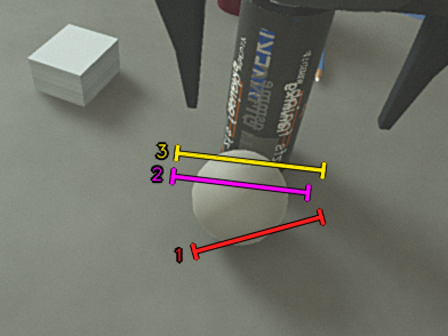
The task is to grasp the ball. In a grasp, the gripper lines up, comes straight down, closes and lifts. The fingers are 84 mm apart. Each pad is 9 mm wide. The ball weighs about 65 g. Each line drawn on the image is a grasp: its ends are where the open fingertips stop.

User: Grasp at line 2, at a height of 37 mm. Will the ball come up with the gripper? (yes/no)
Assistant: yes
